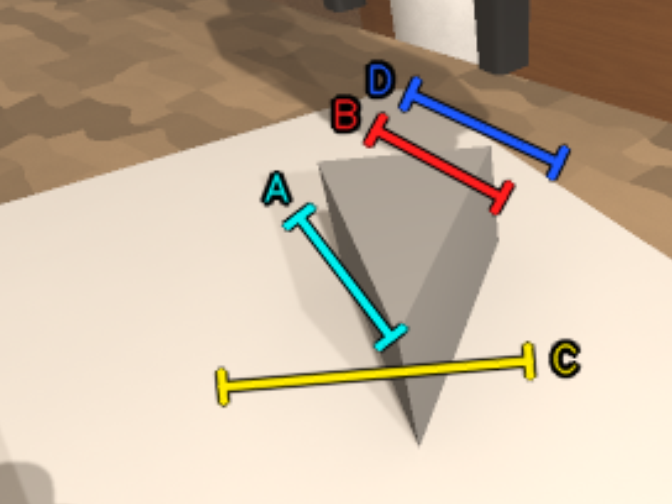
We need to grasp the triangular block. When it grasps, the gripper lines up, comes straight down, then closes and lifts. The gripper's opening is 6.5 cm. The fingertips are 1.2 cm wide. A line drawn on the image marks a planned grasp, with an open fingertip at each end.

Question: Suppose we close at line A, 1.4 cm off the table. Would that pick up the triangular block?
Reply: No
